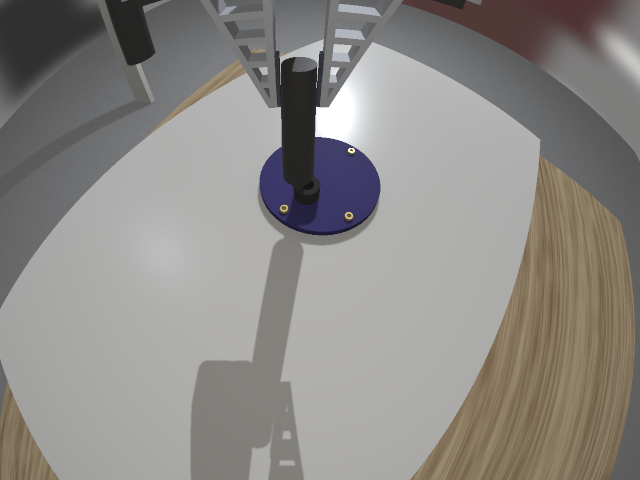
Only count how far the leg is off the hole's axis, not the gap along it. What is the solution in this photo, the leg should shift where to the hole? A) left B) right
B
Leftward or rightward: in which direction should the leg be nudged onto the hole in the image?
Rightward
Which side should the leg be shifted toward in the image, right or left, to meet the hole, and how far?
Right, 6 mm
